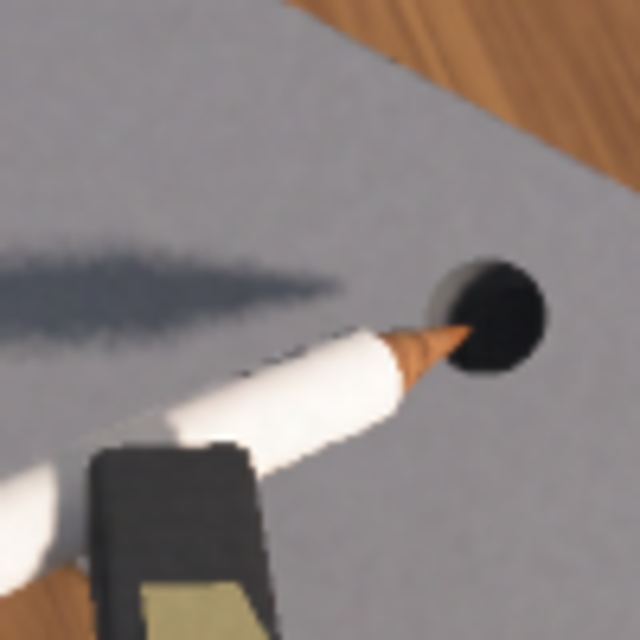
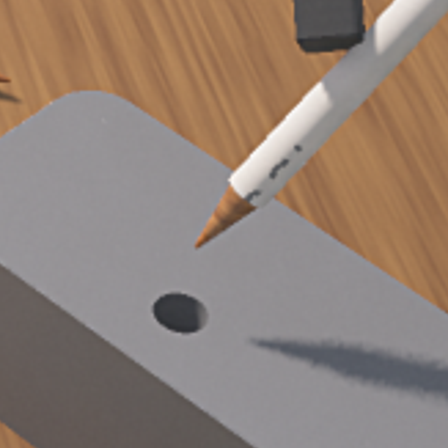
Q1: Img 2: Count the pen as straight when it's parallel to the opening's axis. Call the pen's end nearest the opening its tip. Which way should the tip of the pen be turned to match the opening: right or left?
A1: Right

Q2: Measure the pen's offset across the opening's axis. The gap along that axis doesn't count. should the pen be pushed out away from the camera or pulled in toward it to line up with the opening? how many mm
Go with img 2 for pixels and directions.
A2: pulled in toward the camera, 2.3 mm

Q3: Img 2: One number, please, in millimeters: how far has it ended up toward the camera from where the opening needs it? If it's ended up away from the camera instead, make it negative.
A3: -2.3 mm

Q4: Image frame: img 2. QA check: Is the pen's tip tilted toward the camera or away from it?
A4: The tip is tilted 24° toward the camera.

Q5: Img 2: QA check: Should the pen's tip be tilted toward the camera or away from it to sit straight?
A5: The tip should be tilted 24° away from the camera.
